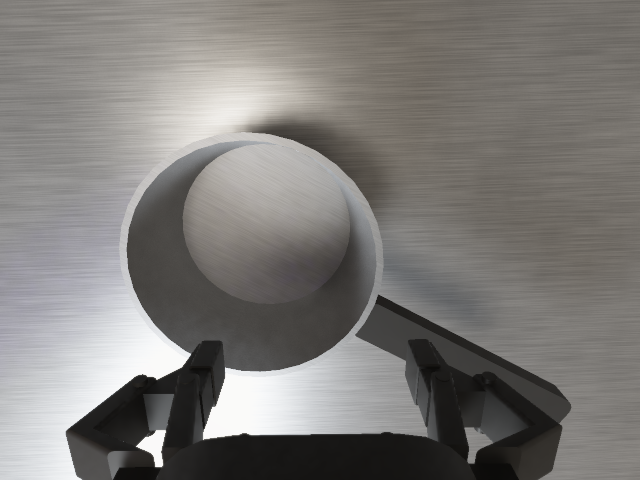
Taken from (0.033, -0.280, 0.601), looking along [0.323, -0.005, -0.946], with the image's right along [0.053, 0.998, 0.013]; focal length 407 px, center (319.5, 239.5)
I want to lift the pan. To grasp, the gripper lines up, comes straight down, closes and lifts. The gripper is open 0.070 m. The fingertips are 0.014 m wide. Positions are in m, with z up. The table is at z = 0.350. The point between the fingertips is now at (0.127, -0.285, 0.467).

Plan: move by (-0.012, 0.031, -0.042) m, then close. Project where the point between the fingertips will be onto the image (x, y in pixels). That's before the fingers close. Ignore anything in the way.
(379, 281)

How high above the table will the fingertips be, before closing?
0.075 m

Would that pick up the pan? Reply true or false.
false
